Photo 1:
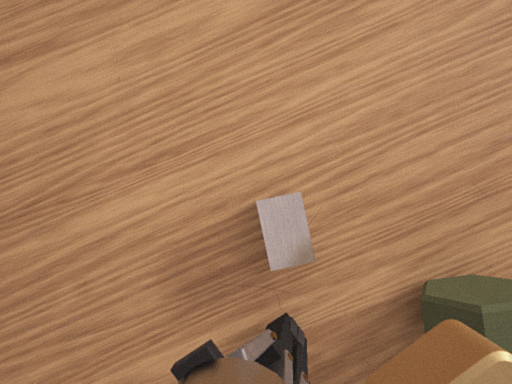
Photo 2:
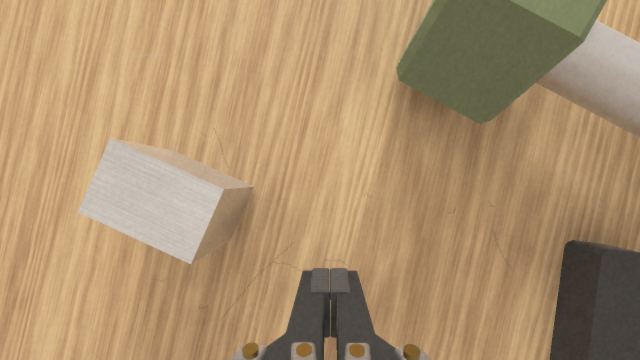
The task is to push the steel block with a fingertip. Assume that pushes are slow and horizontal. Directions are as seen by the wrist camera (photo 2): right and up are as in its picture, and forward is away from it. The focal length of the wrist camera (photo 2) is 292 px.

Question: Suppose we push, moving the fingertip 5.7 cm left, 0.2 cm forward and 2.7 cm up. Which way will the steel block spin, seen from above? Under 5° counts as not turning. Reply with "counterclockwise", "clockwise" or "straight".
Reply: clockwise

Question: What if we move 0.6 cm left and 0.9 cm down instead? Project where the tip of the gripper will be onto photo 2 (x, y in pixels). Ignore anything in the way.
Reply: [316, 308]
